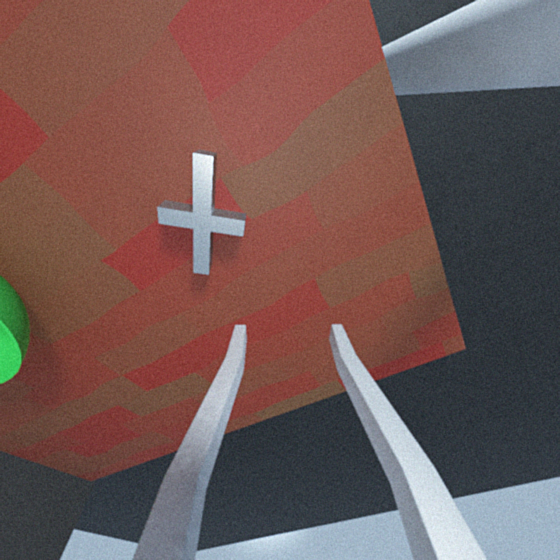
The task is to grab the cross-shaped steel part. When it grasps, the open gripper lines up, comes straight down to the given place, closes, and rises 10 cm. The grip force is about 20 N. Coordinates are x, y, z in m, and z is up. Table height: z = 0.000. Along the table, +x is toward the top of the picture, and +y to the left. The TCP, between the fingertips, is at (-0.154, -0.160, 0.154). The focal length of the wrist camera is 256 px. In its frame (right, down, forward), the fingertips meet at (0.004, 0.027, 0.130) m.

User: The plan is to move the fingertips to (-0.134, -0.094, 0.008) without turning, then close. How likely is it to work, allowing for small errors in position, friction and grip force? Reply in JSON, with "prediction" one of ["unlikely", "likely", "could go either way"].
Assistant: {"prediction": "unlikely"}

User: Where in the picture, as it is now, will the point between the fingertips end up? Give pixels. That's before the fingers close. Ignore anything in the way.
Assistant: (208, 202)

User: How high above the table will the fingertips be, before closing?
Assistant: 0.008 m

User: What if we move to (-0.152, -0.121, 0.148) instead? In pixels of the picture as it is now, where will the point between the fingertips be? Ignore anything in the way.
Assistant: (212, 323)

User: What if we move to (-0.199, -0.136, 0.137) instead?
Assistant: (248, 361)

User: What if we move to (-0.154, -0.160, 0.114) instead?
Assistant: (284, 285)

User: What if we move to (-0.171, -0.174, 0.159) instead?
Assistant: (315, 361)
